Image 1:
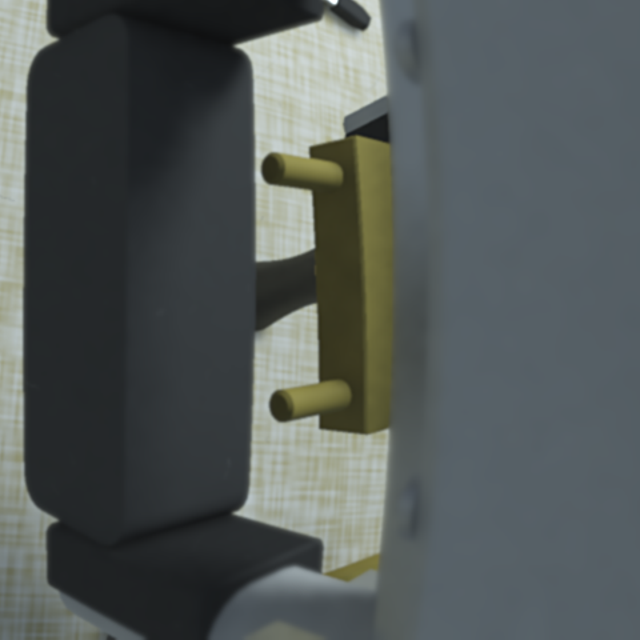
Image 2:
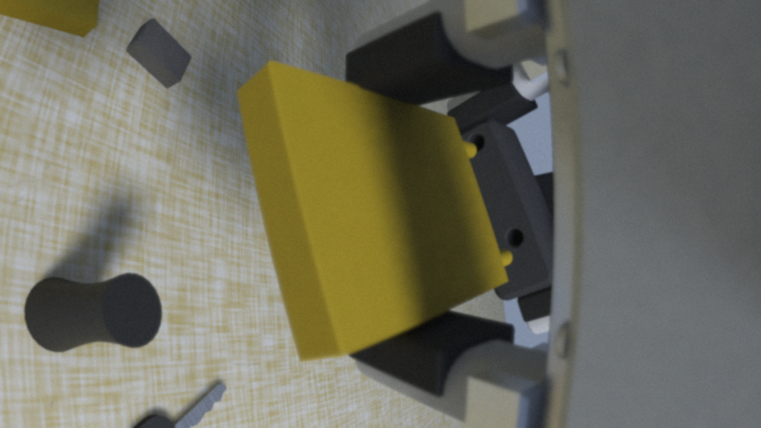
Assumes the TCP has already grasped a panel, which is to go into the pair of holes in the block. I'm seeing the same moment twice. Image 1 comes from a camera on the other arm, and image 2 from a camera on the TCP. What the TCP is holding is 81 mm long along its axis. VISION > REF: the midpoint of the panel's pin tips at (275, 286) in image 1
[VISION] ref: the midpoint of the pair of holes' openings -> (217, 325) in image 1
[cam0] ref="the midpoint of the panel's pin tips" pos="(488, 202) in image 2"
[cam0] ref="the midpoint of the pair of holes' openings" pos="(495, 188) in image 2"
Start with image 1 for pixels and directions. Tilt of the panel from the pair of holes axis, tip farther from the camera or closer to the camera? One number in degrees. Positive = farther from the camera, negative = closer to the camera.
-1
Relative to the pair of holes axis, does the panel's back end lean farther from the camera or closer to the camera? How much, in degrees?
1° farther
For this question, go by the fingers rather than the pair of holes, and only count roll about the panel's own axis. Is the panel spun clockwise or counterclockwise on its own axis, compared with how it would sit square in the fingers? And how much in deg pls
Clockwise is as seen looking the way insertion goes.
19° counterclockwise
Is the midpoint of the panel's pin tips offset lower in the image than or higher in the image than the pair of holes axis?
higher
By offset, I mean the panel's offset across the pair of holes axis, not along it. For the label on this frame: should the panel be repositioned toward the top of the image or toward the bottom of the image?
Bottom
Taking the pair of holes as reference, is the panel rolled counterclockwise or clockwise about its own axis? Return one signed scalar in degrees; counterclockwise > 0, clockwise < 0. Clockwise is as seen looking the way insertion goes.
-3
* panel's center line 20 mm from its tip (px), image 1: (355, 285)
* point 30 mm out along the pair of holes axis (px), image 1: (350, 317)
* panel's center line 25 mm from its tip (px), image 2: (450, 203)
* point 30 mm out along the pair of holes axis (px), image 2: (455, 185)
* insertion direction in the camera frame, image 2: [0.59, -0.02, 0.81]
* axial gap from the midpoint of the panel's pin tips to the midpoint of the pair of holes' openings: 11 mm
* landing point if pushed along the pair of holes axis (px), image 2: (500, 202)
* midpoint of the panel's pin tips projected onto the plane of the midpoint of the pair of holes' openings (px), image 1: (218, 287)
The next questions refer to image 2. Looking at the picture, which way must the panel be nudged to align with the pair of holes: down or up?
Up
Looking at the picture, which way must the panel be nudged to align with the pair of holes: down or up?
Up
